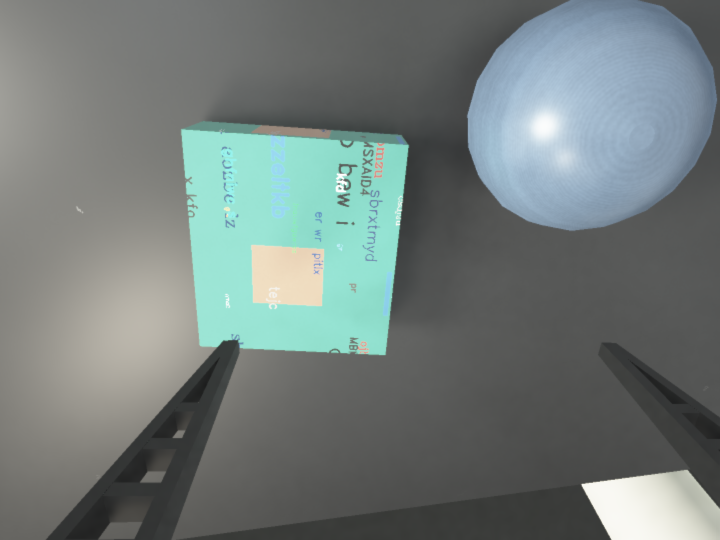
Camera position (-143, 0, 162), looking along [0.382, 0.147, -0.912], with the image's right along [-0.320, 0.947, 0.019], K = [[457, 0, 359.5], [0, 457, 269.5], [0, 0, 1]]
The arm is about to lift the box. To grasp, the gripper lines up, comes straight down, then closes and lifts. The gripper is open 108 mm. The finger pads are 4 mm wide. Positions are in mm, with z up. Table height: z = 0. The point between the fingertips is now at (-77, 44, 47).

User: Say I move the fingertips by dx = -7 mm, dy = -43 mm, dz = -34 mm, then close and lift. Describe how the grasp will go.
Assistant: It's held firmly, and lifts cleanly.
